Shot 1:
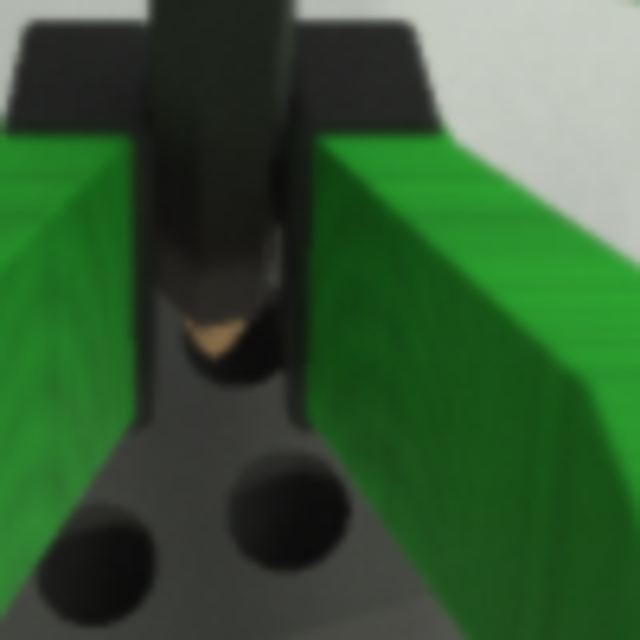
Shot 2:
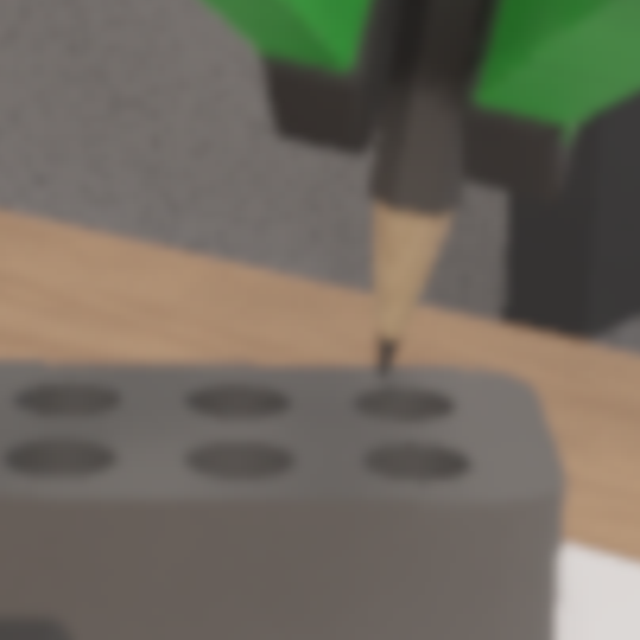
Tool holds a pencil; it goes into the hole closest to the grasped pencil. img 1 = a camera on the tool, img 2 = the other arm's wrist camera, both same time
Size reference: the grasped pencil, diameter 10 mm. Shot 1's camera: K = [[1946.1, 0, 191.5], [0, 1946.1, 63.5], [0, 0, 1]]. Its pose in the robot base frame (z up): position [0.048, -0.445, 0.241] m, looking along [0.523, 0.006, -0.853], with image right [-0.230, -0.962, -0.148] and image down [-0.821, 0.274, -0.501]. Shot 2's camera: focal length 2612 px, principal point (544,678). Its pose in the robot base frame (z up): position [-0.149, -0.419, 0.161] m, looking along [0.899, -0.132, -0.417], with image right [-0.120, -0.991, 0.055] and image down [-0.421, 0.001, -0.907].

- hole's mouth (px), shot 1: (239,332)
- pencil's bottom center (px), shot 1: (213,356)
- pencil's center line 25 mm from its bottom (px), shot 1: (216,251)
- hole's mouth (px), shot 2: (404,403)
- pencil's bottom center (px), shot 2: (381,375)
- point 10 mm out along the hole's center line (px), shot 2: (407,315)
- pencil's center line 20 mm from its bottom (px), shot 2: (414,196)
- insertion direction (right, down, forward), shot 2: [-0.05, 0.91, 0.42]
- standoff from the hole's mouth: 4.5 mm
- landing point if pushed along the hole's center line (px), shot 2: (380,414)
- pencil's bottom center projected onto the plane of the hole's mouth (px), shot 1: (220,374)

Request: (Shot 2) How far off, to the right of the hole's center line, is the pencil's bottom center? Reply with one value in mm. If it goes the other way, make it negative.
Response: -2.5

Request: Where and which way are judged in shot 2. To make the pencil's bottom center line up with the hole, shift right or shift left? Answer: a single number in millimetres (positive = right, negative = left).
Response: 2.5

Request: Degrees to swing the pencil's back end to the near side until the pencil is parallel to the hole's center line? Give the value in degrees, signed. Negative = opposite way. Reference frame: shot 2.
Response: -3

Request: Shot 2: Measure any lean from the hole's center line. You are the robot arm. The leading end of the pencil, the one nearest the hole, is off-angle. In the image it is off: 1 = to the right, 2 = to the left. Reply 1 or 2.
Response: 2

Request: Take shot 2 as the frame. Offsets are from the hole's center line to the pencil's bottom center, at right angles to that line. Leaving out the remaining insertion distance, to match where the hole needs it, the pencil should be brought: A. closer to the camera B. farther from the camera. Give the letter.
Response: B

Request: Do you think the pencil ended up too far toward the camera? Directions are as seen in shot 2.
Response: Yes

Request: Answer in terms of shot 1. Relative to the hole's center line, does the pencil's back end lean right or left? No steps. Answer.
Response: right

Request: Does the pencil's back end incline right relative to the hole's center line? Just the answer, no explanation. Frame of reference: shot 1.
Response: yes
